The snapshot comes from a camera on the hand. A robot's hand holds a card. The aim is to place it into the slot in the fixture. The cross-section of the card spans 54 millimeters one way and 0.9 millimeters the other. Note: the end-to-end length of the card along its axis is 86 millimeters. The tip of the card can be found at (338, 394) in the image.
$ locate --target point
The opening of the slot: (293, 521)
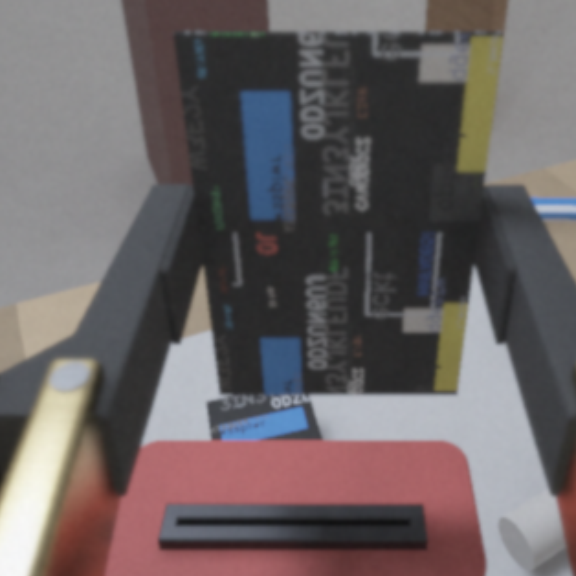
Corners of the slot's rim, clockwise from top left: (181, 518), (406, 517), (406, 524), (180, 524)
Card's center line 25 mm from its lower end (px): (338, 311)
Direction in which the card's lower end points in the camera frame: [0.00, 0.86, 0.50]
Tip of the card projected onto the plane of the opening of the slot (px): (338, 476)
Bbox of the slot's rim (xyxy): [180, 517, 406, 524]

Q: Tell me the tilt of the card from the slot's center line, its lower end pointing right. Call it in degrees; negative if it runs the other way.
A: 0
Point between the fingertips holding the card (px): (338, 219)

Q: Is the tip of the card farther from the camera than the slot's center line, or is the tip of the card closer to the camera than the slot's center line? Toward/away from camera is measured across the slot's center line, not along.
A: Farther
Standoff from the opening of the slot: 30 mm
